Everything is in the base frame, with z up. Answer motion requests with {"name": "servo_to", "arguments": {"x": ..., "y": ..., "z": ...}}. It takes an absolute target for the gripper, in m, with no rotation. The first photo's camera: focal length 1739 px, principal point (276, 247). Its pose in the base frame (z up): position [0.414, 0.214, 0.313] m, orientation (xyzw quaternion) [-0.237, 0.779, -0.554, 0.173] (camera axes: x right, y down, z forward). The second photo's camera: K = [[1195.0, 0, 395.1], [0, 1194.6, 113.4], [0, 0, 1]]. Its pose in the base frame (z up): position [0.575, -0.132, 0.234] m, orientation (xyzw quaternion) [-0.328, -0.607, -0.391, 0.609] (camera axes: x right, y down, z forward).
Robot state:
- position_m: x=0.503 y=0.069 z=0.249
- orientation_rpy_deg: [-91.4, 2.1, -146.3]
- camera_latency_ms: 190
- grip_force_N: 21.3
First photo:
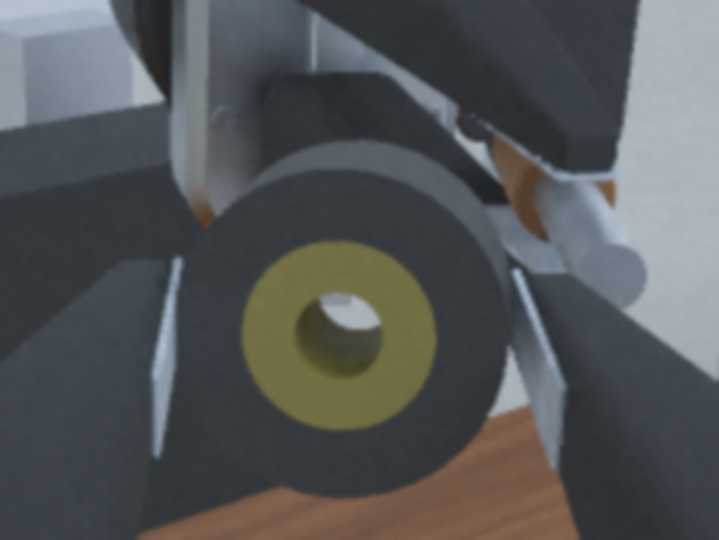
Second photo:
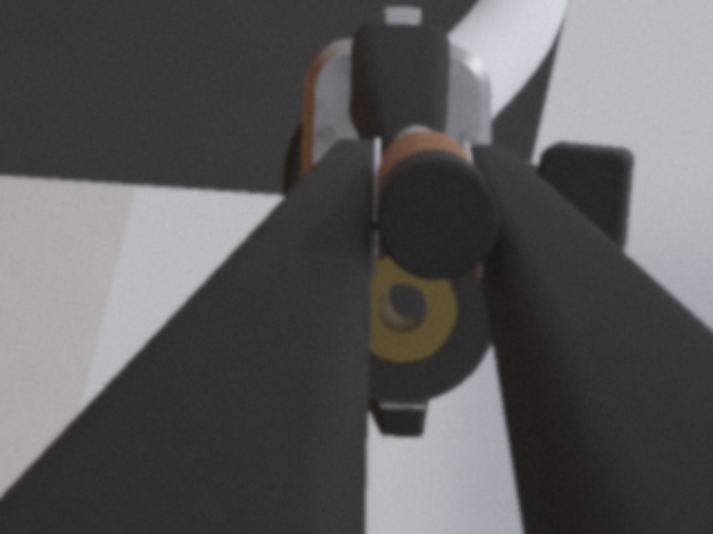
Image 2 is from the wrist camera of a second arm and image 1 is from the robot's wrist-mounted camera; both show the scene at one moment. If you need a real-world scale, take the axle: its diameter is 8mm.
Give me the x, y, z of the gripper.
x=0.503 y=0.069 z=0.249
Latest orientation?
[-91.4, 2.1, -146.3]
